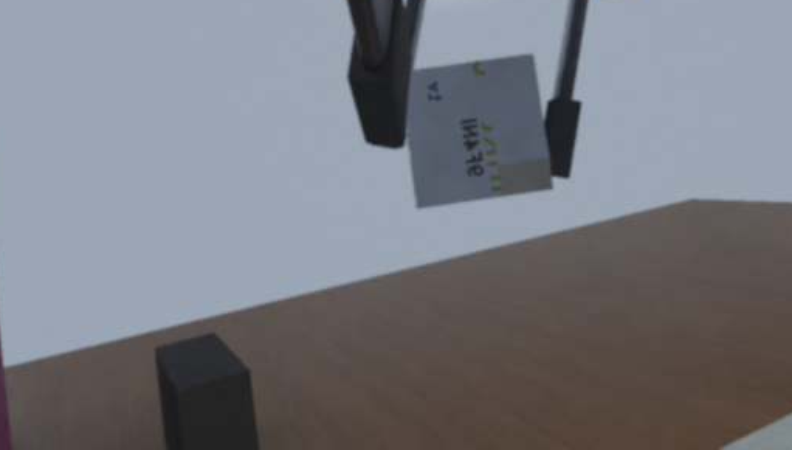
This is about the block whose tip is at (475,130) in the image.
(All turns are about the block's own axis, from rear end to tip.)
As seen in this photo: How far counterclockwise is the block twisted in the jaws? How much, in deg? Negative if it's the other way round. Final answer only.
18
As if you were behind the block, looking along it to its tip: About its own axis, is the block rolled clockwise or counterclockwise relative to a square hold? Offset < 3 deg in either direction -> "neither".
clockwise
